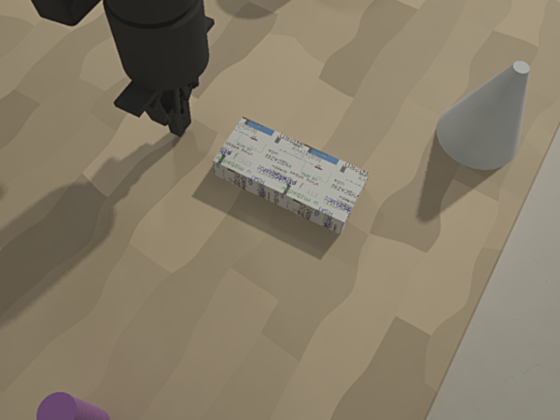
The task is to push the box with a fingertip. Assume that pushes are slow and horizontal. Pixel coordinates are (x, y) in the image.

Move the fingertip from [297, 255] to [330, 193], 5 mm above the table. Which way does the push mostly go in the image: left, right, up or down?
up

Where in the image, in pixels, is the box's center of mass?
[290, 173]

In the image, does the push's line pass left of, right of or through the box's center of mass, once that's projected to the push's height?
Right of it

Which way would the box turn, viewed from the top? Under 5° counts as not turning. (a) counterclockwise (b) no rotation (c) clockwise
a
